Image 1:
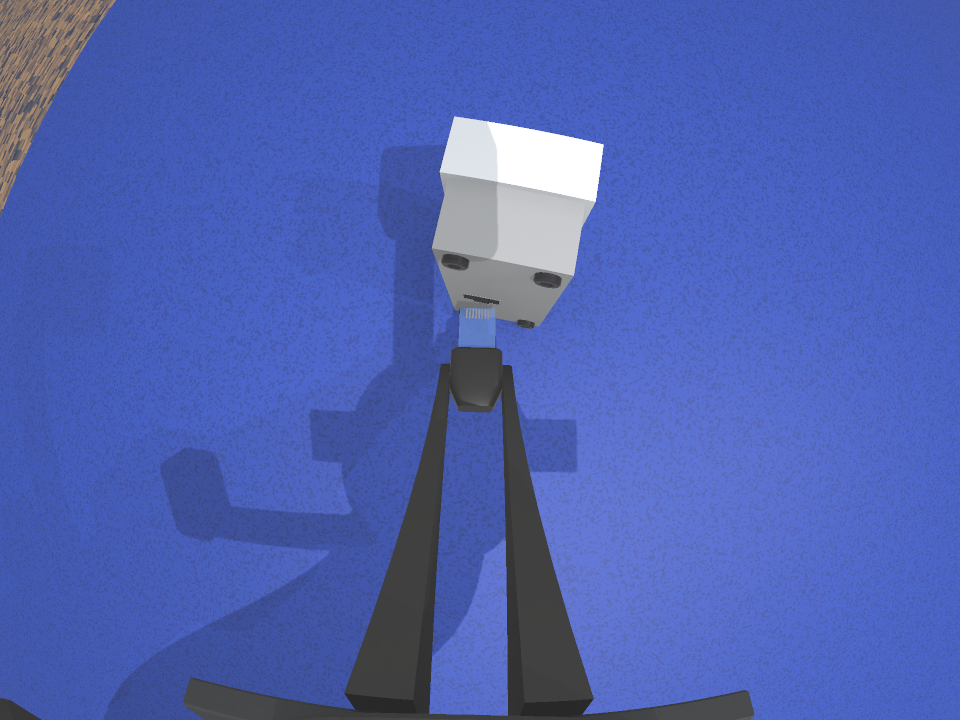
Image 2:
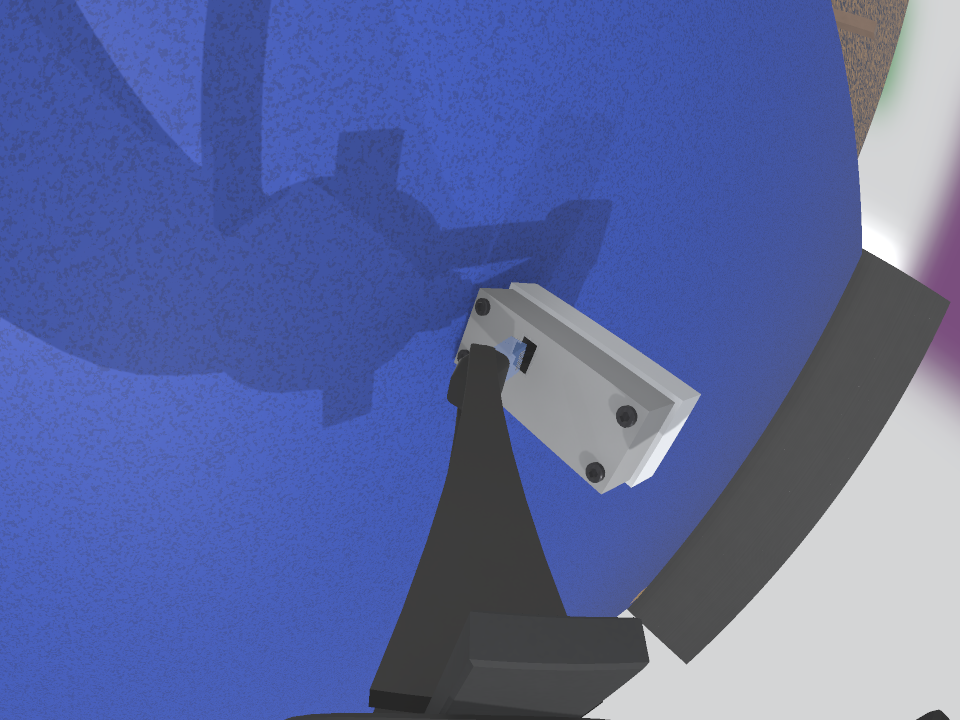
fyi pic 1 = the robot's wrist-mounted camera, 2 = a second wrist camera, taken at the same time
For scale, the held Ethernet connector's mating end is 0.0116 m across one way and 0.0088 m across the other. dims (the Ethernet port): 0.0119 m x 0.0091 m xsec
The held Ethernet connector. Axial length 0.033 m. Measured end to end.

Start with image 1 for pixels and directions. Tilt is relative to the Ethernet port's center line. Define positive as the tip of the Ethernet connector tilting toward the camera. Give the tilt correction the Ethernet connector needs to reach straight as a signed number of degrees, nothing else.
17

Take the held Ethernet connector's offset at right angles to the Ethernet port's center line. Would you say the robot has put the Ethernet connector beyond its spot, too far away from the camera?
Yes

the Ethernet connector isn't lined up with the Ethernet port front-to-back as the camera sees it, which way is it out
back, away from the camera

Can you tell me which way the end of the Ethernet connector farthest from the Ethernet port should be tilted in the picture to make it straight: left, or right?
Left

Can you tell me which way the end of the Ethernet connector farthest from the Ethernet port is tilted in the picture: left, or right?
Right
